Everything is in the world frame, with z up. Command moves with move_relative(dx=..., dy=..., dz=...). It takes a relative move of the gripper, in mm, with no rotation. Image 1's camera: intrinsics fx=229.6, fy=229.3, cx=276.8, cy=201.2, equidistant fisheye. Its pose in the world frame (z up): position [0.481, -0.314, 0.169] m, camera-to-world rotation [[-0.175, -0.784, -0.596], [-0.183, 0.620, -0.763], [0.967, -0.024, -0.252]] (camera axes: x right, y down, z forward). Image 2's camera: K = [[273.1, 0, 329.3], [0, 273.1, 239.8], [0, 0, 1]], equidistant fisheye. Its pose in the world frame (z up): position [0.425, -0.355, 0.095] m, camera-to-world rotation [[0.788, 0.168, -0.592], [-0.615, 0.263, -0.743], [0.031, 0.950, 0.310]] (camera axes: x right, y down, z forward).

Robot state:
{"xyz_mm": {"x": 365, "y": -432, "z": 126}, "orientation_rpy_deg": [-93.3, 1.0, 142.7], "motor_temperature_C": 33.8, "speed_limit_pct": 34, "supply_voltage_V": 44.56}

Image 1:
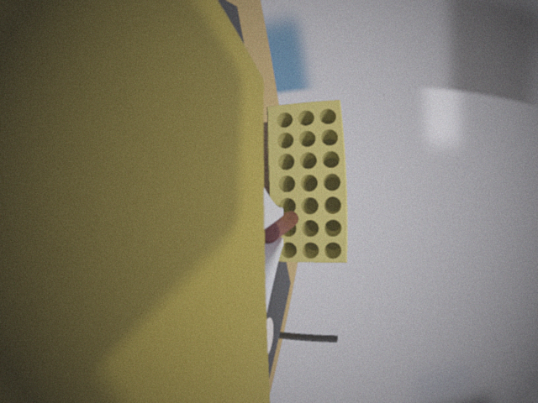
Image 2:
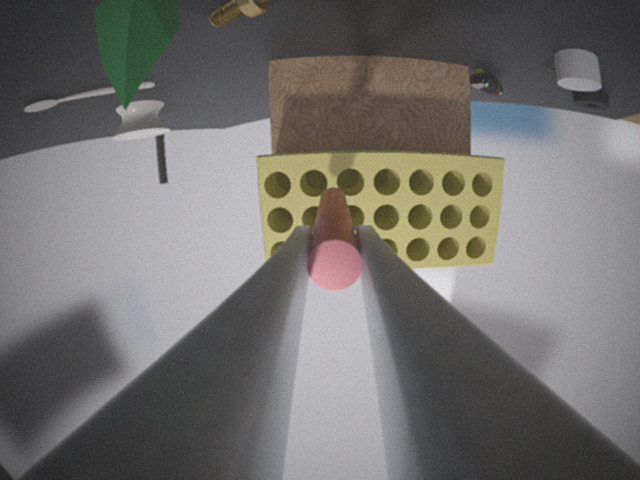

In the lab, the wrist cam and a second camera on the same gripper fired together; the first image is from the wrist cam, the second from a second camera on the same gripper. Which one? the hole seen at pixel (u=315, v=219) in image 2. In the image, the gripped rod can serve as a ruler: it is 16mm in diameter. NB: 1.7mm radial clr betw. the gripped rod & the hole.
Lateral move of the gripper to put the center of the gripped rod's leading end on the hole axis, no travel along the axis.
move_relative(dx=-11, dy=8, dz=17)
